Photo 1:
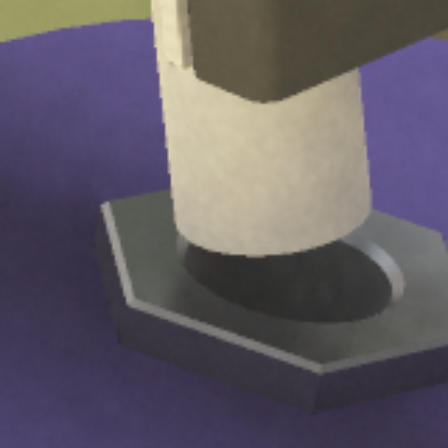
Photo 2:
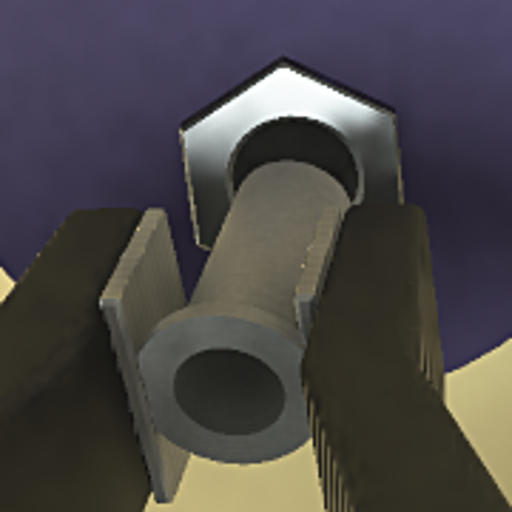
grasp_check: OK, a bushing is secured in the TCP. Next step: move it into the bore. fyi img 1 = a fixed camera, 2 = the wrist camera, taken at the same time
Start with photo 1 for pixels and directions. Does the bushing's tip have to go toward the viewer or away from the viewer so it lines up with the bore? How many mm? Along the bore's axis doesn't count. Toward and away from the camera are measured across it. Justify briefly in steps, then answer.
Photo 1: tip at (273, 211), bore at (290, 264)
Photo 2: tip at (294, 212), bore at (296, 181)
Let g be the gap along the axis, d the offset away from photo 1's camera, and s the offset to the right in photo 1
s ≈ -1.7 mm
In photo 1 it looks 2.9 mm out along the axis: 0.89 g + 0.46 d = 2.9
In photo 2 it looks -0.1 mm across the axis (right is positive): -0.8 d + 0.6 s = -0.1
Solving: g = 3.9 mm, d = -1.2 mm
Answer: 1.2 mm away
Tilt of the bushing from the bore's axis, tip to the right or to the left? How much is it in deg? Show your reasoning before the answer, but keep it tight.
Tip at (273, 211)
10 mm back along its center line: (258, 62)
If it were straight, that would be at (303, 66)
The difference has a component of 45.6 px to the left
At about 16.63 px/mm, that's 45.6 / 16.63 = 2.7 mm
Its rear end leans asin(2.7 / 10) = 16° that way, so its tip points to the right
Answer: 16° right
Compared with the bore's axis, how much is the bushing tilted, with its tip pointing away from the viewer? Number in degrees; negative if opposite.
0
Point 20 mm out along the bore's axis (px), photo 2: (294, 247)
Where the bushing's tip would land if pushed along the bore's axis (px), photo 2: (295, 199)
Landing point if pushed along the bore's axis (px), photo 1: (261, 268)
